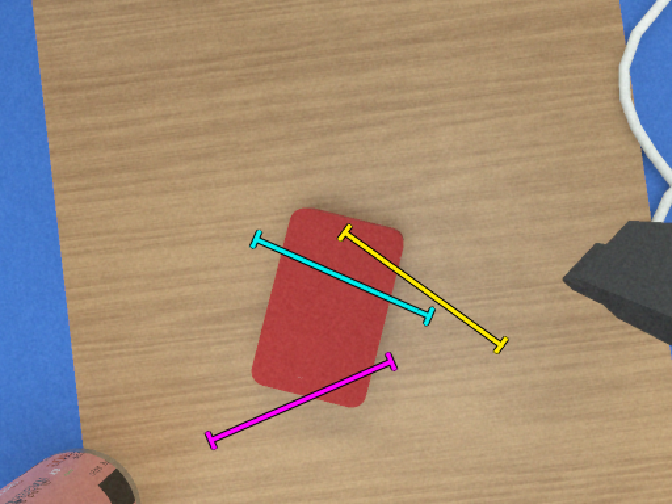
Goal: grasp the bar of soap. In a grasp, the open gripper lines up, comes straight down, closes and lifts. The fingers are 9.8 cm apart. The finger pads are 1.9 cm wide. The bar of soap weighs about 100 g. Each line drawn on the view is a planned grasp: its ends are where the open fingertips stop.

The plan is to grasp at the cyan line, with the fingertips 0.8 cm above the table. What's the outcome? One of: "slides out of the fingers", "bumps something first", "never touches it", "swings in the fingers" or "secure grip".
secure grip
